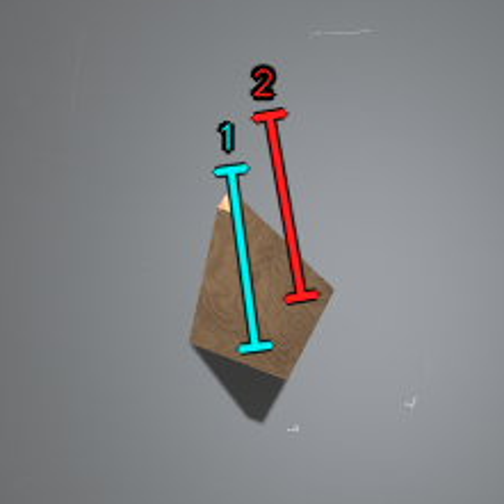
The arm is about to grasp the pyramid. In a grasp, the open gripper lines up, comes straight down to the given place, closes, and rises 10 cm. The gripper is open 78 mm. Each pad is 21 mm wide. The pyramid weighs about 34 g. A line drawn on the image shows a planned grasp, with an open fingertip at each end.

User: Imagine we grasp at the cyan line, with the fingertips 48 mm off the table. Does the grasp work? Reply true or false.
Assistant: true
